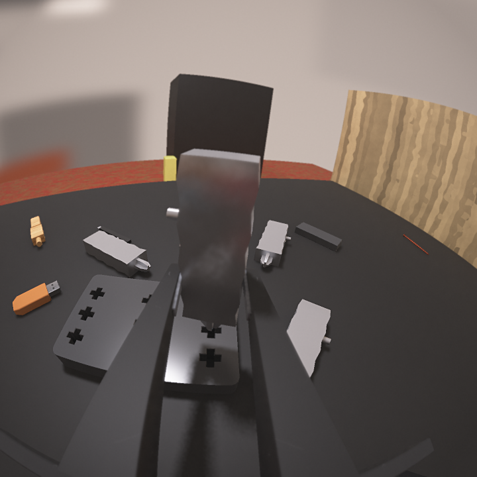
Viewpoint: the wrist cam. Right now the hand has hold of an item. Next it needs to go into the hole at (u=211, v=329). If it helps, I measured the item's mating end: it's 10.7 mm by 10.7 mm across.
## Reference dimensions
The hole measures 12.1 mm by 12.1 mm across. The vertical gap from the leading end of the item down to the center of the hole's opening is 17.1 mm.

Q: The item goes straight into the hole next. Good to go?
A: No. Roll the item 10 deg counterclockwise, as seen from its top. Move the item 10.0 mm to the far side. Then slide it straight in.
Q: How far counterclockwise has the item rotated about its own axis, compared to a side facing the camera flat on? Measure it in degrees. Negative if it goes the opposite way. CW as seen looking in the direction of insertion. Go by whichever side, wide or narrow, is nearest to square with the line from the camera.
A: -10
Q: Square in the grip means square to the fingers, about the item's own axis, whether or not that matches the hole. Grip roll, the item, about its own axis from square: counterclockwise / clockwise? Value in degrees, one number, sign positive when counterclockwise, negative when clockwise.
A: -10
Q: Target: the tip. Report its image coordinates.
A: (211, 326)
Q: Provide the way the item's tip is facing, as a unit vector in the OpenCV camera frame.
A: [-0.11, 0.86, 0.50]
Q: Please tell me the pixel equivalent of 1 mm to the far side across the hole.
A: 1.3
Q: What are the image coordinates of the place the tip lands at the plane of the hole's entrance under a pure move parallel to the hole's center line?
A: (210, 343)
